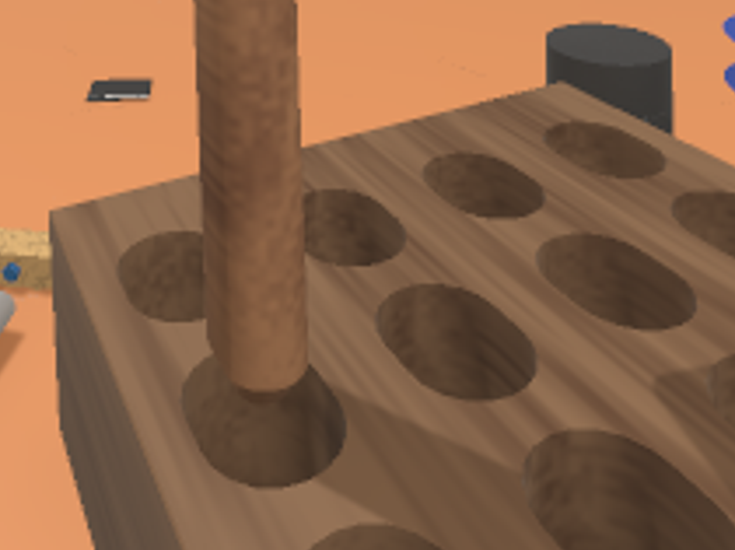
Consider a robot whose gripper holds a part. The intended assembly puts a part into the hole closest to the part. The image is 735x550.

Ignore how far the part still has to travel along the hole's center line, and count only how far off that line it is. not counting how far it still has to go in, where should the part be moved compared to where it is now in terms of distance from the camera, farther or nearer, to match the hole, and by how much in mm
nearer, 2.1 mm

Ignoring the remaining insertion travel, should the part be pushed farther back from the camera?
No.
